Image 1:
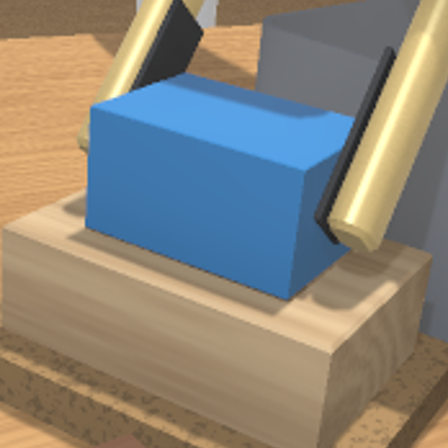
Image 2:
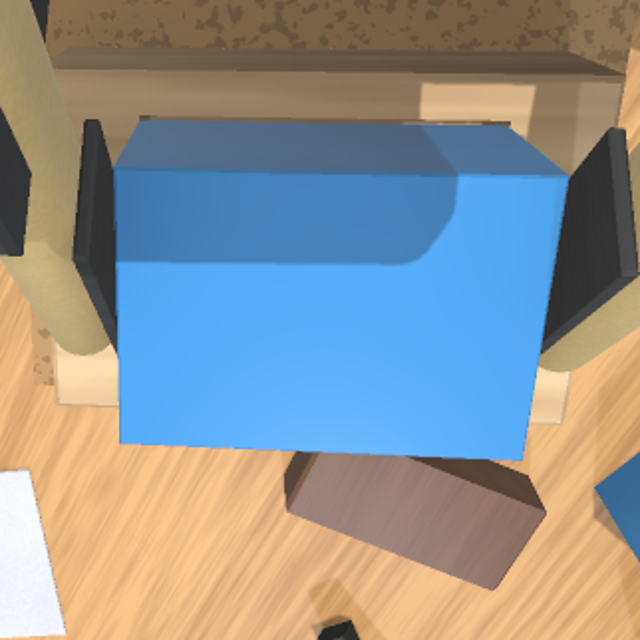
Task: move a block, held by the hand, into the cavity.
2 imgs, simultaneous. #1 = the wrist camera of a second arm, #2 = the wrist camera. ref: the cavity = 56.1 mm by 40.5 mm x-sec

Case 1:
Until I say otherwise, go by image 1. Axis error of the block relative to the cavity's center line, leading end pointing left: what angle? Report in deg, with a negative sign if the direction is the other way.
0
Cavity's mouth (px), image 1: (226, 235)
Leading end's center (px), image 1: (225, 234)
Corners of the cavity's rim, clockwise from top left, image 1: (84, 227), (177, 181), (364, 242), (289, 303)
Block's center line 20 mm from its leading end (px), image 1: (233, 158)
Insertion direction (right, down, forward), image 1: [-0.10, 0.91, 0.41]
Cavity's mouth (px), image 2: (314, 244)
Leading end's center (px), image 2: (313, 246)
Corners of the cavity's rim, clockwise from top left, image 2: (139, 115), (510, 121), (477, 364), (142, 352)
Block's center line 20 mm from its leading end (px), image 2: (321, 291)
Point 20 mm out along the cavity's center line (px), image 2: (322, 289)
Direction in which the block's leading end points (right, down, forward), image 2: [0.09, -0.38, 0.92]
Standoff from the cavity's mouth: 0.2 mm
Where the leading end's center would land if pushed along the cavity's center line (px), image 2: (313, 246)
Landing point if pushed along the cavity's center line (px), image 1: (225, 235)
